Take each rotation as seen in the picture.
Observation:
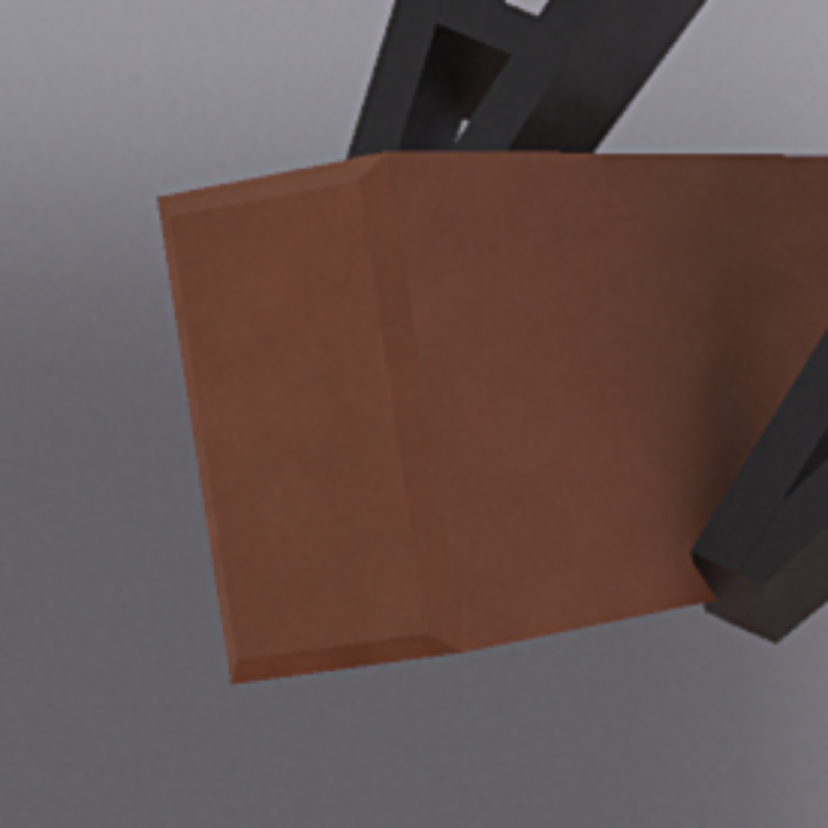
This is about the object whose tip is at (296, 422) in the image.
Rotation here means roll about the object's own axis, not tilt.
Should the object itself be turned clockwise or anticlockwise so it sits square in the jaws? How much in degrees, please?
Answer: clockwise, 31 degrees
